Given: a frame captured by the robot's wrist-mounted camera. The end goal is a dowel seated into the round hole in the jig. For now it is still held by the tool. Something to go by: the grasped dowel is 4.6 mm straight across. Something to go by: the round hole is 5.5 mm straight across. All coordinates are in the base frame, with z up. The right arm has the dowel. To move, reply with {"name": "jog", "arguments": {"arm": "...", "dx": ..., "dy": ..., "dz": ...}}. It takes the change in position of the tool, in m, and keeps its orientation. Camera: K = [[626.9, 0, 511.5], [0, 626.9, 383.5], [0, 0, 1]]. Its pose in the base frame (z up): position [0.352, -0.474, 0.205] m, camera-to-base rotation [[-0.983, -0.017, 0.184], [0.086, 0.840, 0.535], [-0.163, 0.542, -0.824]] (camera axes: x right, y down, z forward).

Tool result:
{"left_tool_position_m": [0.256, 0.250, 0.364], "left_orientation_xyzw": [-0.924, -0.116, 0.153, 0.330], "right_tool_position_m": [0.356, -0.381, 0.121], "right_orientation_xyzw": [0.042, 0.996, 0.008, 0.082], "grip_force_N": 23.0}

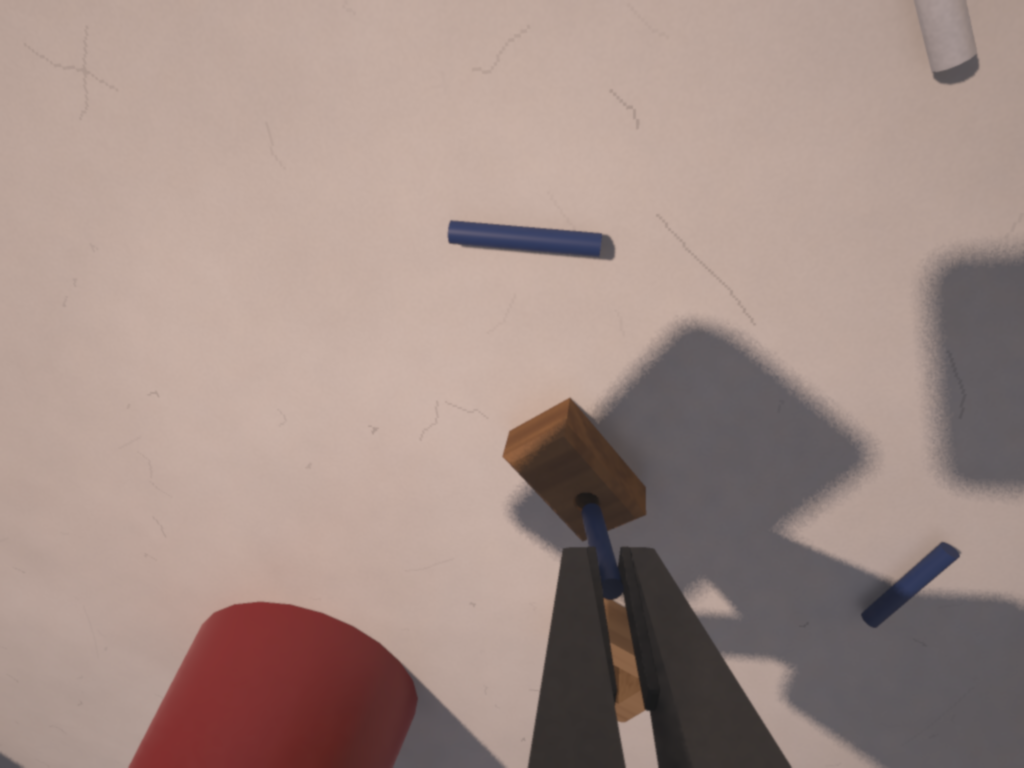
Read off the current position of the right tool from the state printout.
[0.356, -0.381, 0.121]
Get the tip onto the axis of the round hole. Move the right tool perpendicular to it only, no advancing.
{"name": "jog", "arguments": {"arm": "right", "dx": 0.001, "dy": -0.001, "dz": 0.000}}
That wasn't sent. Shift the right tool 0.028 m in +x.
{"name": "jog", "arguments": {"arm": "right", "dx": 0.028, "dy": 0.000, "dz": 0.000}}
